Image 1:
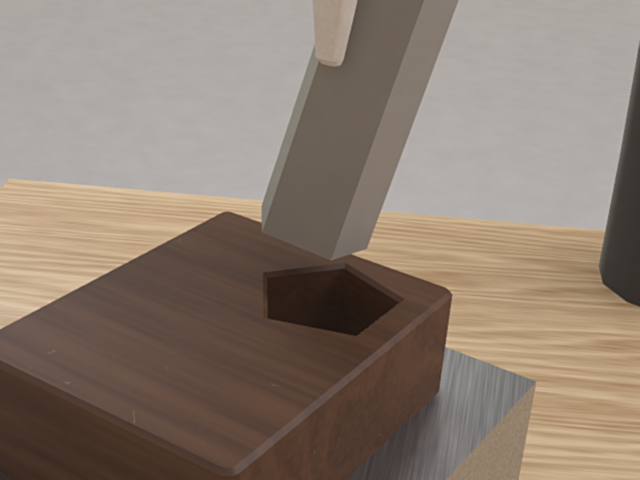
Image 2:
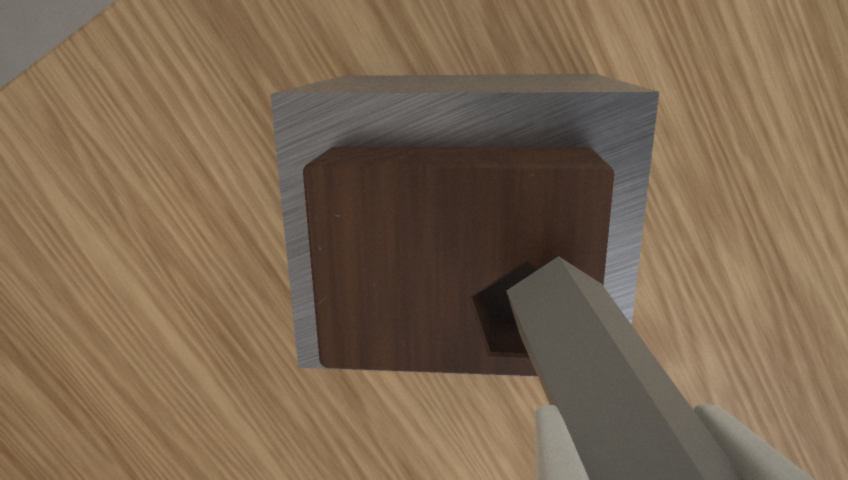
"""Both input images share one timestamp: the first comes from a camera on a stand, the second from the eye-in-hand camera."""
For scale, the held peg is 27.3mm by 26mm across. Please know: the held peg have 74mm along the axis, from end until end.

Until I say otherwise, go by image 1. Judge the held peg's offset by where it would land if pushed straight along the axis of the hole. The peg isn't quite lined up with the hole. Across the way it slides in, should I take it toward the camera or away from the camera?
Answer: toward
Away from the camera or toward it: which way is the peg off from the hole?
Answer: away
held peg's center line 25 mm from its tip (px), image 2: x=585, y=358
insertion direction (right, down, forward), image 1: [-0.07, 0.89, 0.44]
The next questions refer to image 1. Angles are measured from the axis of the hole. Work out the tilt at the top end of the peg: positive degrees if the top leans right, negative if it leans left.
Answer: +14°
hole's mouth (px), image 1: x=326, y=296
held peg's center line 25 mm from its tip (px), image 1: x=343, y=134
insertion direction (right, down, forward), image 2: [0.09, -0.33, 0.94]
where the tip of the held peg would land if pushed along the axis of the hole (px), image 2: x=548, y=285
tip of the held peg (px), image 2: x=552, y=300
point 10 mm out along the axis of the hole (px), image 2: x=526, y=331
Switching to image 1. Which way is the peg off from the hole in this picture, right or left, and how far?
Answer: Left, 5.2 mm
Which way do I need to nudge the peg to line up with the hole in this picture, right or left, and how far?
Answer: Right, 5.2 mm
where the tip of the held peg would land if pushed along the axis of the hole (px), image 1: x=306, y=272
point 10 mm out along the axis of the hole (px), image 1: x=330, y=257
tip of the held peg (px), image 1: x=309, y=232
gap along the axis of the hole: 10.5 mm
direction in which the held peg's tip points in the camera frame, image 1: [-0.31, 0.89, 0.34]
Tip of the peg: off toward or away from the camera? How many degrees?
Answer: Toward, 6°
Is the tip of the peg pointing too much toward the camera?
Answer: Yes
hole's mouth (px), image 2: x=524, y=315
